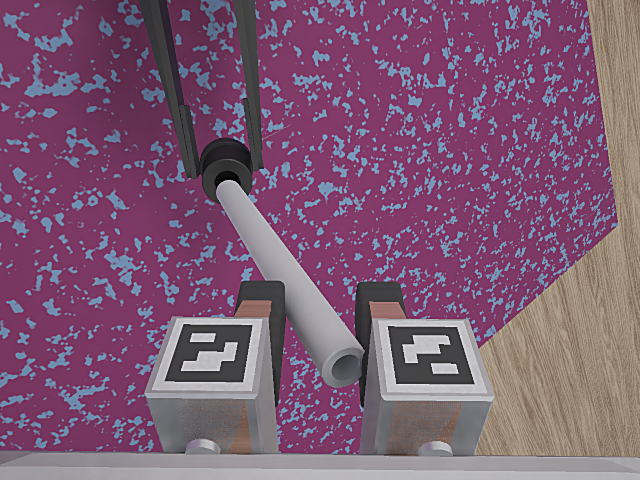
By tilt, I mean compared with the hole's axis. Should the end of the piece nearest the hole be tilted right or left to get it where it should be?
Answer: right

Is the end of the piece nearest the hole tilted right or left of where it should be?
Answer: left

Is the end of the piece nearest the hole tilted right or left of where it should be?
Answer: left

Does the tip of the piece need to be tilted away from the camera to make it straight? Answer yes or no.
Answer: no

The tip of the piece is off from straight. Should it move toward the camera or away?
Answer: toward

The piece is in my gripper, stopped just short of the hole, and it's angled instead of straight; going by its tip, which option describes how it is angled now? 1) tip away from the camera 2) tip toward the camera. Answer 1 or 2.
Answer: 1
